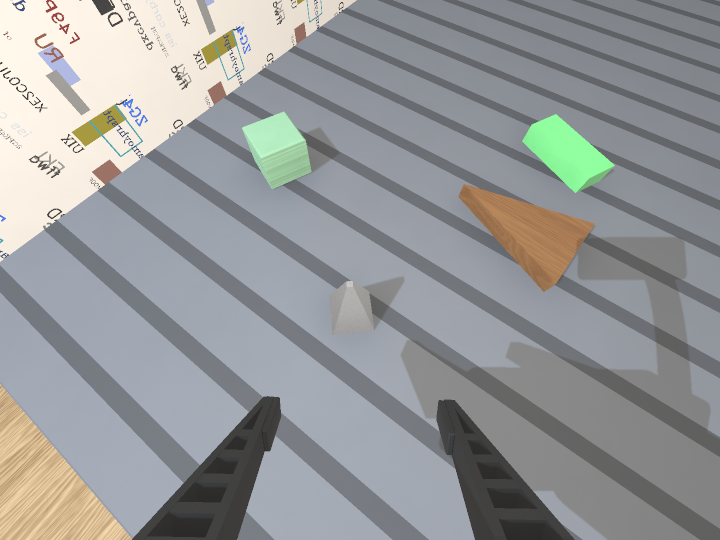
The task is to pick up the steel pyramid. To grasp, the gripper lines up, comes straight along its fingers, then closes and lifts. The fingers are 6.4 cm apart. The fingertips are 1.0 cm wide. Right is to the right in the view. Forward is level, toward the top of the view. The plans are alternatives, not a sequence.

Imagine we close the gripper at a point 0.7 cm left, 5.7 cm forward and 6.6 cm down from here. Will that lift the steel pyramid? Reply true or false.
false

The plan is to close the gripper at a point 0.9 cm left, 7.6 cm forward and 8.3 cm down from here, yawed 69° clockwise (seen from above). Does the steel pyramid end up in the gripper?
Yes

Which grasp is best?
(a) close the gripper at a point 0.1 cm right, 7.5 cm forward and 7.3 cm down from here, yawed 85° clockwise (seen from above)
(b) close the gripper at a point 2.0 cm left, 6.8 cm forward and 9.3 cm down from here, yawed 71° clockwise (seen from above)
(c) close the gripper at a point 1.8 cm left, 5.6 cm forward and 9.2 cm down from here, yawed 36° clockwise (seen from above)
(a)

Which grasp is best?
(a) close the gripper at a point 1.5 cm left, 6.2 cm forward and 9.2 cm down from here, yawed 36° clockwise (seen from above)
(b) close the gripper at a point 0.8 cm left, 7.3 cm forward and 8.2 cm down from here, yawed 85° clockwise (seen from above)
(b)

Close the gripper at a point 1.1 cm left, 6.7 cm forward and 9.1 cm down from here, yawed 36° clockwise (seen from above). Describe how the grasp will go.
It slips out as the fingers close.

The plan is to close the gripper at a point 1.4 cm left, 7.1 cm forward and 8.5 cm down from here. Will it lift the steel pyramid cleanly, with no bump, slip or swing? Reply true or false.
true

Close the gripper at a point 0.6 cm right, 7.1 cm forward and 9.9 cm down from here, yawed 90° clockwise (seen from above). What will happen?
A finger hits the table on the way in.
